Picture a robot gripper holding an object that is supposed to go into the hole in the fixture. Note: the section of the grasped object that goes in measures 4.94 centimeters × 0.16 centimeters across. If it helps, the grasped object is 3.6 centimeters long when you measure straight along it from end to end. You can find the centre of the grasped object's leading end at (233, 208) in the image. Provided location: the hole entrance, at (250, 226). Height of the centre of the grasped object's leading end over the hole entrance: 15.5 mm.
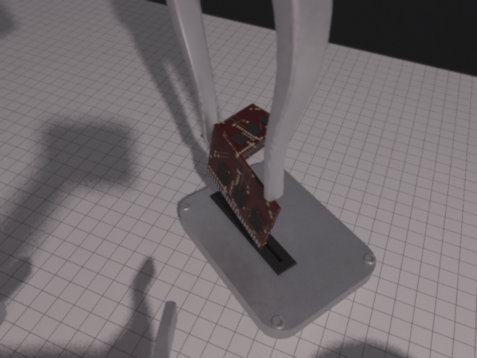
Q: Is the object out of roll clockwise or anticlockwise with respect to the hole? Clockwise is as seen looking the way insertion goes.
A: Clockwise
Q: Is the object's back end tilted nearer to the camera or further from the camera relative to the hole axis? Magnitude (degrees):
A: Nearer, 8°
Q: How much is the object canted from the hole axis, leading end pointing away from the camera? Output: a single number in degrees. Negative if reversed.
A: 8
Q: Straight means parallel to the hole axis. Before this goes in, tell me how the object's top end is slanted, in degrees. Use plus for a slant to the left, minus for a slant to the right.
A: -7°
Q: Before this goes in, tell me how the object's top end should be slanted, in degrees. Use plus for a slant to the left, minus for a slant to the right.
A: +7°
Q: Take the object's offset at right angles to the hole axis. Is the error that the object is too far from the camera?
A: No
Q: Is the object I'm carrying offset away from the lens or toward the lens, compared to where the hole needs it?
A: It's offset toward the lens.
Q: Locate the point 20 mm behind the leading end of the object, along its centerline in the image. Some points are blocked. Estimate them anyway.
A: (240, 184)
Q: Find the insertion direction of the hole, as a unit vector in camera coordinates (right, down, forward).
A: [-0.04, 0.69, 0.72]
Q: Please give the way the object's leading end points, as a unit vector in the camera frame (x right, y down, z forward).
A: [-0.16, 0.58, 0.80]
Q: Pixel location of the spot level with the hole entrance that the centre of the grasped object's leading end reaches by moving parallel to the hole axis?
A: (232, 228)
